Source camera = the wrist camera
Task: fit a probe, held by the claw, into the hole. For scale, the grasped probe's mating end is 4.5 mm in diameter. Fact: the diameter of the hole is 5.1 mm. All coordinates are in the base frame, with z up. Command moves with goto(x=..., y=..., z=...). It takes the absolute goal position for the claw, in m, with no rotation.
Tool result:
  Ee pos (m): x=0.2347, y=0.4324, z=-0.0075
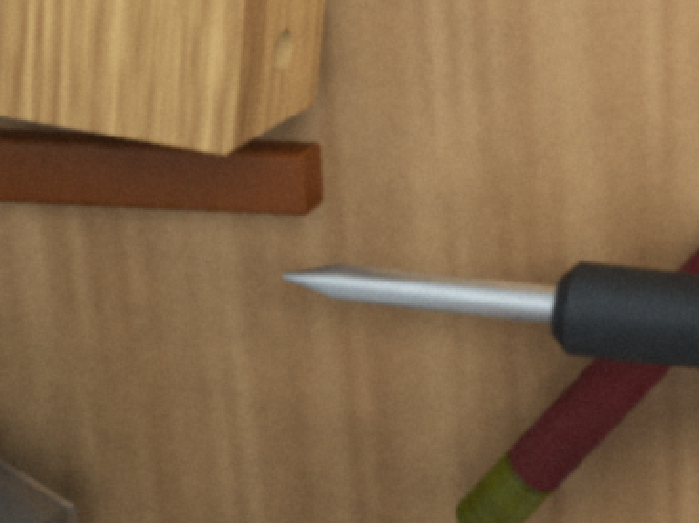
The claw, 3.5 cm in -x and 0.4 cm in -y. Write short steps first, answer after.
Now at x=0.2347, y=0.4324, z=-0.0075
Move by x=-0.0350, y=-0.0040, z=0.0000
x: 0.2347 - 0.0350 = 0.1997
y: 0.4324 - 0.0040 = 0.4284
z: -0.0075 + 0.0000 = -0.0075
=> goto(x=0.1997, y=0.4284, z=-0.0075)
